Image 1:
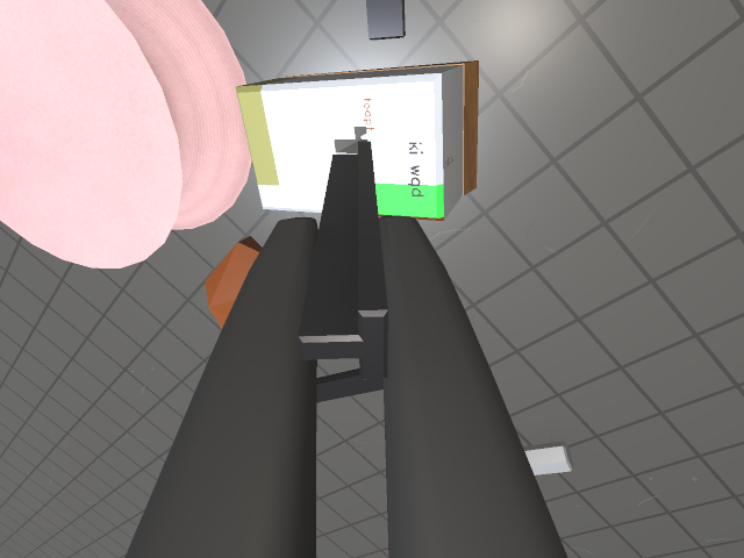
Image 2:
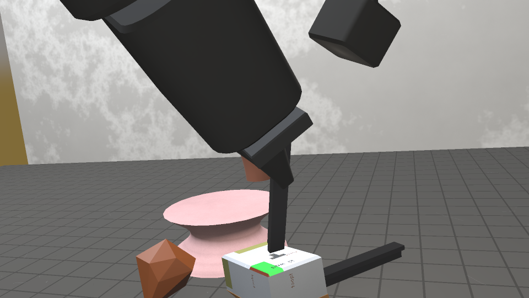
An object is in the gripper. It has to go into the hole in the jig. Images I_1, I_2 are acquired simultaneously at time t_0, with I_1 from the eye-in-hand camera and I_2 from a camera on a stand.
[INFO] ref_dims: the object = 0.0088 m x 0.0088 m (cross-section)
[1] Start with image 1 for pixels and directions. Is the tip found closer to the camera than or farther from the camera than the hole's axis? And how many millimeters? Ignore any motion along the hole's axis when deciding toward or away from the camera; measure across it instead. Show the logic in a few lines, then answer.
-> Image 1: tip at (352, 160), hole at (351, 146)
Image 2: tip at (273, 247), hole at (275, 255)
Let g be the gap along the axis, d the offset away from image 1's camera, and s the offset downward in image 1
s ≈ 2.9 mm
In image 1 it looks 1.3 mm out along the axis: 0.49 g + 0.87 d - 0.02 s = 1.3
In image 2 it looks 4.6 mm out along the axis: 0.96 g + 0.16 d - 0.23 s = 4.6
Solving: g = 5.8 mm, d = -1.7 mm
Final answer: 1.7 mm closer
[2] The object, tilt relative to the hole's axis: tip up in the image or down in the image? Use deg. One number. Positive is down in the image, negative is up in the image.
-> -12
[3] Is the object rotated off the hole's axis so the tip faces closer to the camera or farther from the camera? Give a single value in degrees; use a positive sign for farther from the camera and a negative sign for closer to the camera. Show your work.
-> Tip at (352, 160)
50 mm back along its center line: (347, 262)
If it were straight, that would be at (201, 251)
The difference has a component of 94.3 px closer to the camera
At about 5.2 px/mm, that's 94.3 / 5.2 = 18.1 mm
Its back end leans asin(18.1 / 50) = 21° that way, so its tip points farther from the camera
Final answer: 21
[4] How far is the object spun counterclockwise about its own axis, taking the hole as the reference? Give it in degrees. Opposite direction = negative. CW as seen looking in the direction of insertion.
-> -5
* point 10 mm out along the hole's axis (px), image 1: (332, 156)
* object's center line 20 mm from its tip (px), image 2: (274, 216)
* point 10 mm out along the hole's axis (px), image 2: (272, 237)
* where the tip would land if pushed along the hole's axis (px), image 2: (275, 257)
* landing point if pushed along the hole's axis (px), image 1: (362, 153)
